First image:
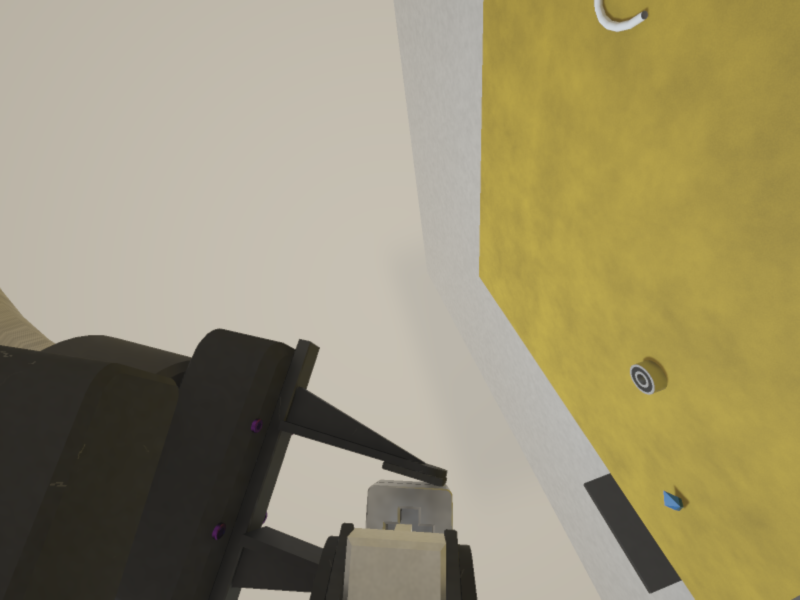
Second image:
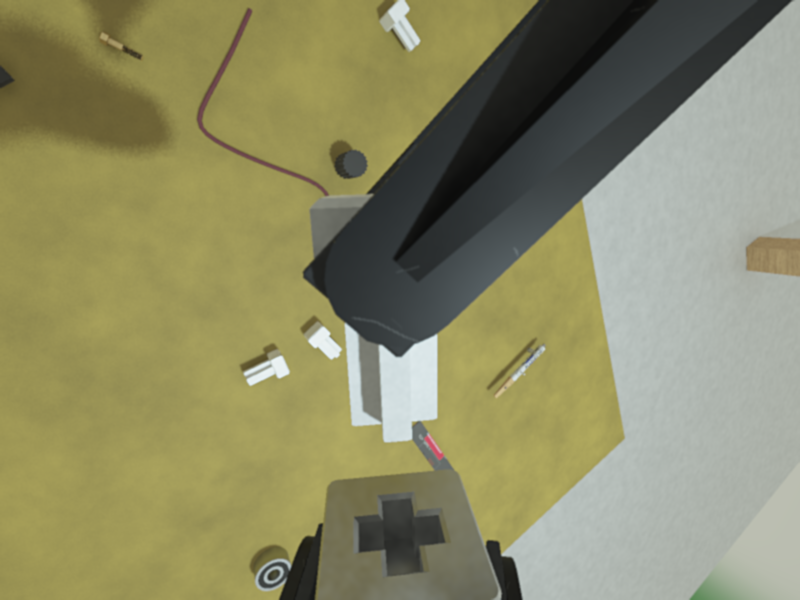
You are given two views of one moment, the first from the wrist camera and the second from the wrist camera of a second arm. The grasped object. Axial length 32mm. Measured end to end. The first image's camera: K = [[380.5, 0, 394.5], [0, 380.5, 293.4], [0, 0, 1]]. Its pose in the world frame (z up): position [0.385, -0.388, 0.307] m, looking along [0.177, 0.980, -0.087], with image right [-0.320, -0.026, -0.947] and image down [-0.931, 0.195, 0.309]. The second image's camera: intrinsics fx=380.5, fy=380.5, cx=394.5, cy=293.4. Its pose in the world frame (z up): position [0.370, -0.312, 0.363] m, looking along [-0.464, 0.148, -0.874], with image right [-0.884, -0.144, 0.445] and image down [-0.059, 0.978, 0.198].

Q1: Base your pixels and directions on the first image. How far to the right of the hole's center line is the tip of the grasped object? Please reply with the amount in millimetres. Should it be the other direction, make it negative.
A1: -0.4
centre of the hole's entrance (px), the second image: (400, 529)
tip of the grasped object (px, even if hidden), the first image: (403, 553)
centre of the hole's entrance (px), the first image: (408, 536)
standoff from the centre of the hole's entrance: 21.6 mm

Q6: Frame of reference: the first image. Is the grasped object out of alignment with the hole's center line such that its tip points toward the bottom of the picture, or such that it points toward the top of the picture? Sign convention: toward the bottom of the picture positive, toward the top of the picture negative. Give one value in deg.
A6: 0

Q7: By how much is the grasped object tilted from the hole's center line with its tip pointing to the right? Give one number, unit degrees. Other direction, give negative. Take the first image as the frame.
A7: 0
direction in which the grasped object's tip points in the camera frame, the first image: [0.07, 0.38, 0.92]
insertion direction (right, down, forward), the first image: [0.07, 0.38, 0.92]
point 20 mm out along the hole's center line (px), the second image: (396, 424)
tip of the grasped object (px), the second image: (393, 417)
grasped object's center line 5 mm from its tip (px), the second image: (392, 387)
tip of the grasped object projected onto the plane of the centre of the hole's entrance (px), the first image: (407, 534)
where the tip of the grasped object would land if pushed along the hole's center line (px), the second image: (398, 531)
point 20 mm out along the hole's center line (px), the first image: (405, 553)
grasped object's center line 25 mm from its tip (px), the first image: (396, 587)
